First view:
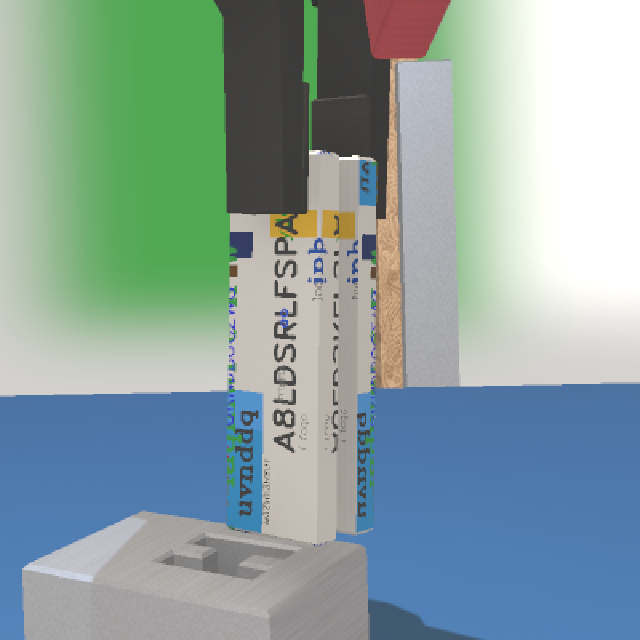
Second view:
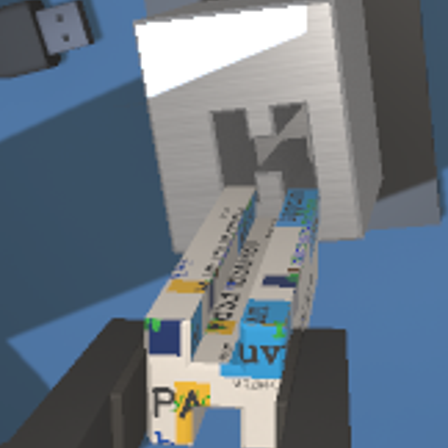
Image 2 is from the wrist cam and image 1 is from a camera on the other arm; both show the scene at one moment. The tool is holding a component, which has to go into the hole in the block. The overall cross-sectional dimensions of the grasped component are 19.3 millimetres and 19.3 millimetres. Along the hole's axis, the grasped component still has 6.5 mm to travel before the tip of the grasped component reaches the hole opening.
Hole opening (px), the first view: [227, 554]
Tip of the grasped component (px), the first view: [300, 530]
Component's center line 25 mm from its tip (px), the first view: [301, 394]
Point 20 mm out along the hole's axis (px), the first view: [224, 450]
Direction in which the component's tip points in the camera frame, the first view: [-0.02, 1.00, -0.04]
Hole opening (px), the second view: [264, 156]
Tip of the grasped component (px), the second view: [272, 231]
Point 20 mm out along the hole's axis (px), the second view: [243, 180]
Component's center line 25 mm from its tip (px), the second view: [256, 274]
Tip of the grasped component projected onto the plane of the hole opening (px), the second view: [278, 222]
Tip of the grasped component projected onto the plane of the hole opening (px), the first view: [301, 565]
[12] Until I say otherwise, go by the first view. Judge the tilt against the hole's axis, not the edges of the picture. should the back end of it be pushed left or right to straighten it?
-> left
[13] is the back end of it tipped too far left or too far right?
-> right
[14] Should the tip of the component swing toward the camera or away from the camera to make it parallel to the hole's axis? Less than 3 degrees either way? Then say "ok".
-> Away
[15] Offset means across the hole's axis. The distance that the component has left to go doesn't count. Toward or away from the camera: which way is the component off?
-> Toward the camera
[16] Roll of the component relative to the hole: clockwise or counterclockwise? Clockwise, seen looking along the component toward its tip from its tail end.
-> Clockwise
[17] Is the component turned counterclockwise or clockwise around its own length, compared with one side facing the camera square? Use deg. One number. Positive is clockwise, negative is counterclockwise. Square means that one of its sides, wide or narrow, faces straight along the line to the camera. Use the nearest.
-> 33
